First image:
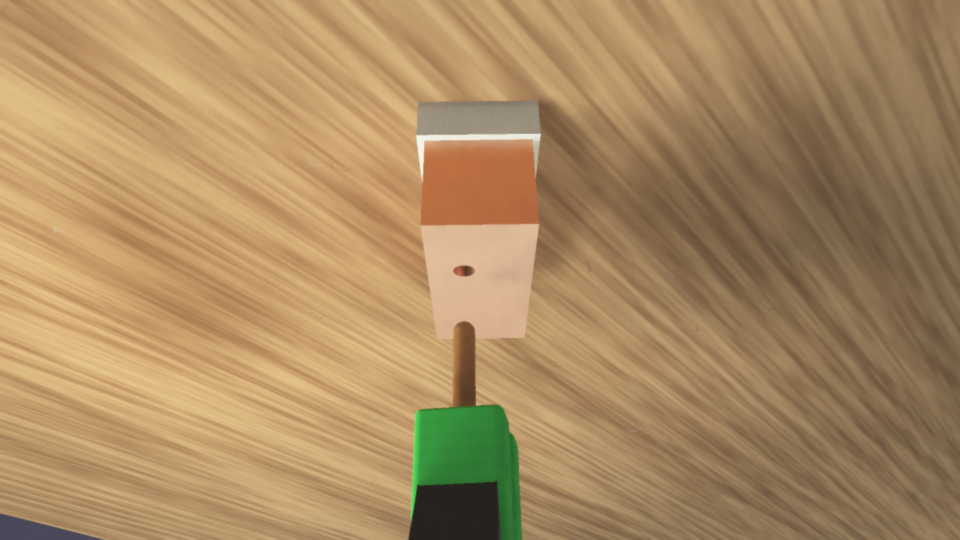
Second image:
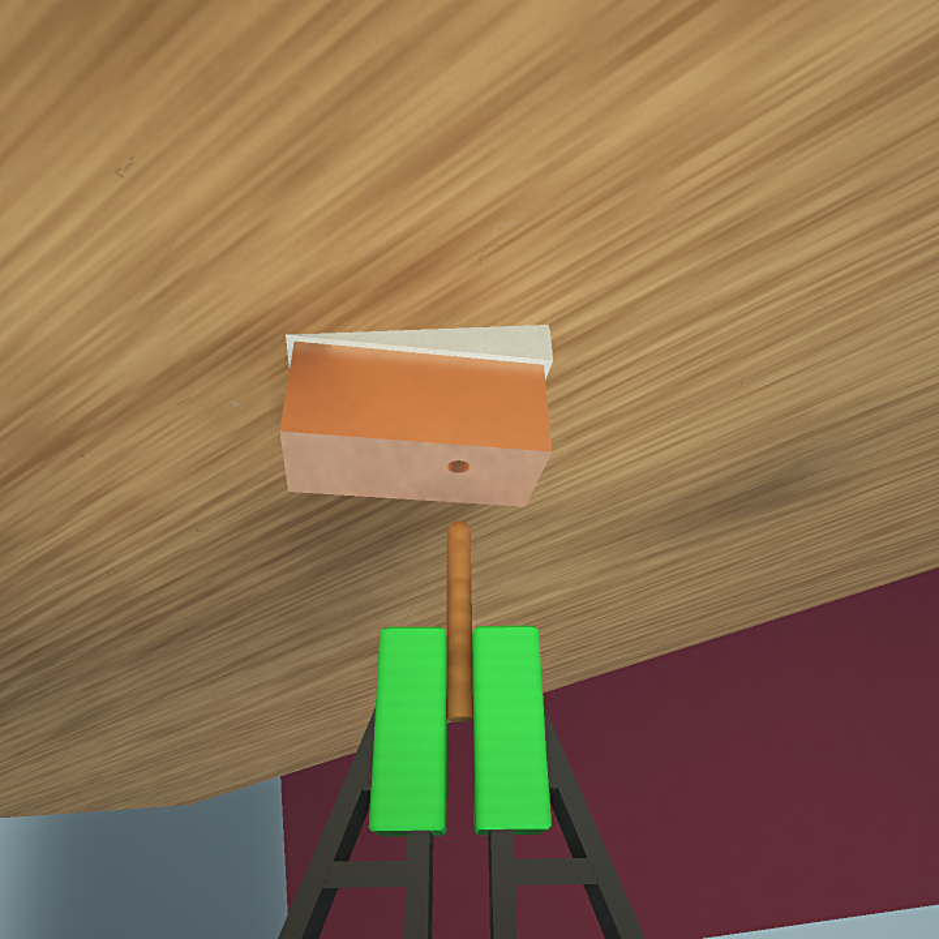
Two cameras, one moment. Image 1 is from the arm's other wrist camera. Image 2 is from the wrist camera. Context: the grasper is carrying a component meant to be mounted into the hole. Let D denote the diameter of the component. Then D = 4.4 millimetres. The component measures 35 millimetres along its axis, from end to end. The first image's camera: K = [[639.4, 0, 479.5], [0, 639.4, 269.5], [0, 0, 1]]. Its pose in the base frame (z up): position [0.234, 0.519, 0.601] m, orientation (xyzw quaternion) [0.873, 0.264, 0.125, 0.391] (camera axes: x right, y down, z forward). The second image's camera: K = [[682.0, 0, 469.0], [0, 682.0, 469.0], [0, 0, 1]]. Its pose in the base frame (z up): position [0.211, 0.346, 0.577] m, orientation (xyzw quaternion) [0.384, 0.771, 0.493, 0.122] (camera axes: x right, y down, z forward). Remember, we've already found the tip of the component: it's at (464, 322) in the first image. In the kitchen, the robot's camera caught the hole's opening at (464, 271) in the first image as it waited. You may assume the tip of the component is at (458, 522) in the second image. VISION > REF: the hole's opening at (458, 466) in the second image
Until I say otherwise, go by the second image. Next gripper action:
It's lined up and straight, so guide it straight in.
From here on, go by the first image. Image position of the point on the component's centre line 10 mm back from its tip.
(464, 368)
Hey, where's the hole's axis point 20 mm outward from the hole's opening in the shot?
(464, 358)
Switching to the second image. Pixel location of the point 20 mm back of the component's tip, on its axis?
(459, 626)
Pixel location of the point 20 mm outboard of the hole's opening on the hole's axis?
(458, 561)
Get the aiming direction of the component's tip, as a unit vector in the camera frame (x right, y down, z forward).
[-0.01, -0.86, 0.52]
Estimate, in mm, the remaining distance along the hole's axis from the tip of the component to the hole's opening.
12.1 mm
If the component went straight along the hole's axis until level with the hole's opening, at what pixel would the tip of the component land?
(458, 466)
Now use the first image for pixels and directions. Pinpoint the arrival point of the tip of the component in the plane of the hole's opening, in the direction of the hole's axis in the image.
(464, 271)
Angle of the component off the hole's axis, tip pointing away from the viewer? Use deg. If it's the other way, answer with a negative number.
0
